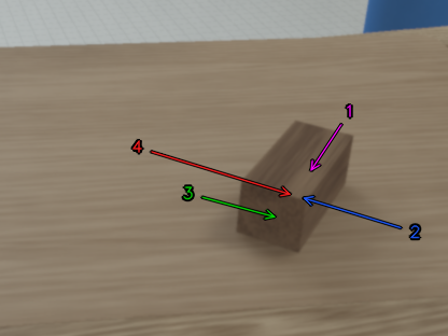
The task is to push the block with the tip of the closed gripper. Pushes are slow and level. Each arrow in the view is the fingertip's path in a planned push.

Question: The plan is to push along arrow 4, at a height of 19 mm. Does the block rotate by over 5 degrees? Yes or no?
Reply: Yes
